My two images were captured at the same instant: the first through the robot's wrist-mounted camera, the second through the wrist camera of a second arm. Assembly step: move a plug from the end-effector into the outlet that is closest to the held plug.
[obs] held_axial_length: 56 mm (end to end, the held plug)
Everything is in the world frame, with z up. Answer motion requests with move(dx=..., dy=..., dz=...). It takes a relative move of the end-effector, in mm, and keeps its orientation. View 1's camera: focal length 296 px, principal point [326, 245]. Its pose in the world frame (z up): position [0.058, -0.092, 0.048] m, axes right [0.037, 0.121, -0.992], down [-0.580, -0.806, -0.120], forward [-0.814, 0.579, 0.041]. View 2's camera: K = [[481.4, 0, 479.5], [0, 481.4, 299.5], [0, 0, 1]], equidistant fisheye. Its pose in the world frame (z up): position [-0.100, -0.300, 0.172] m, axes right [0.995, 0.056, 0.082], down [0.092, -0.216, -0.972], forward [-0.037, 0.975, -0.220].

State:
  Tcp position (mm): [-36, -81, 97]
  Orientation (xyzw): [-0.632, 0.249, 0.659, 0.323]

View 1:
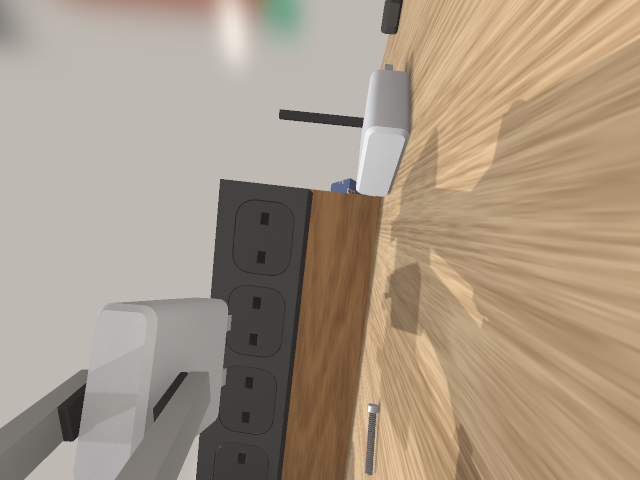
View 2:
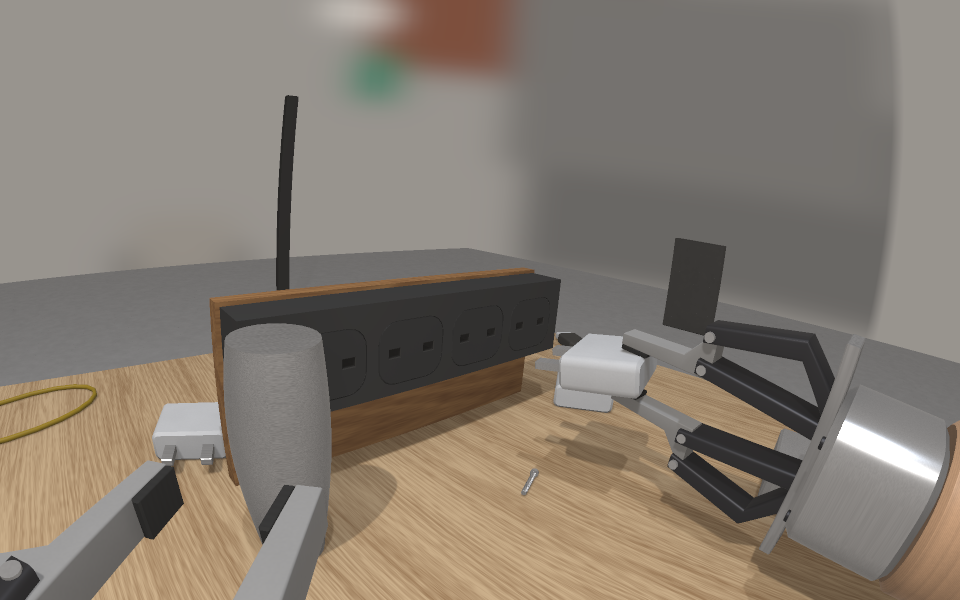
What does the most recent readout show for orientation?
[-0.632, 0.249, 0.659, 0.323]
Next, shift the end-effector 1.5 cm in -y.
move(dx=0, dy=-15, dz=0)
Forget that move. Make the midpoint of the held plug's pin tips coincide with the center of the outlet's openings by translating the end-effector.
move(dx=-37, dy=27, dz=0)
